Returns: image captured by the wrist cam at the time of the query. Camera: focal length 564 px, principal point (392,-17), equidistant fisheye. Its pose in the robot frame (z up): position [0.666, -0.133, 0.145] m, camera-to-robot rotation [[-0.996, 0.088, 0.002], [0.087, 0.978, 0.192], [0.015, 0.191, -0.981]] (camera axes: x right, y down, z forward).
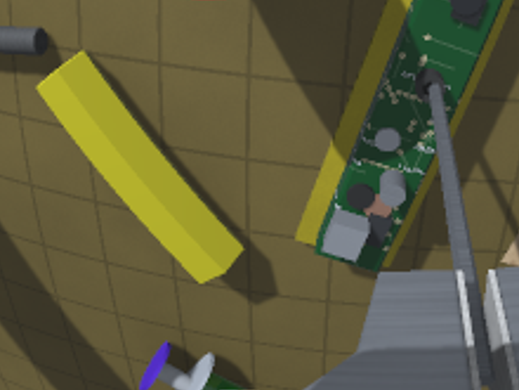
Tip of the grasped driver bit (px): (435,89)
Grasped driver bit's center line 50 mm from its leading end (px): (457,220)
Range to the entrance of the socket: 13.3 cm
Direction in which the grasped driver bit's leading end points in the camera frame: [0.00, -0.24, 0.97]
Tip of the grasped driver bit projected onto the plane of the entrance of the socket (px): (434,87)
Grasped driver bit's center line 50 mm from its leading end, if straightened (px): (462,208)
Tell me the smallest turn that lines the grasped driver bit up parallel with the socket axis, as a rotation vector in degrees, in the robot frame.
[2, -1, 0]
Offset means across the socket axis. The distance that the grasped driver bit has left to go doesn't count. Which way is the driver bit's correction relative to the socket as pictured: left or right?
Left
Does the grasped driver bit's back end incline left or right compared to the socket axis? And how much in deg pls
Left, 1°
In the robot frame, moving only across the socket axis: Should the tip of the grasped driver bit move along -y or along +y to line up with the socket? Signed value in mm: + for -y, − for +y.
-0.3
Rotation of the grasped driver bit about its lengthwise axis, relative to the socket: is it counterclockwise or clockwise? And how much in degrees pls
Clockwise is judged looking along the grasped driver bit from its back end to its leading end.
Unclear from this view: somewhere between 3° counterclockwise and 49° counterclockwise. I'd look again from closer, or from another side.
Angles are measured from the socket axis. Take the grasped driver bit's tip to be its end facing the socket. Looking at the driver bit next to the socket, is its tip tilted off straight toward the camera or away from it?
Its tip is tilted off toward the camera.
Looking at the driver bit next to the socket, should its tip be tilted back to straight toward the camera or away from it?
Its tip should be tilted back away from the camera.
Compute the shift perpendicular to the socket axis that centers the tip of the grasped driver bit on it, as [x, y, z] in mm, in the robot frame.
[1.0, 0.3, 0.0]
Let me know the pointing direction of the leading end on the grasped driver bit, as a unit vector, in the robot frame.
[-0.02, -0.04, -1.00]
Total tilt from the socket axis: 3°
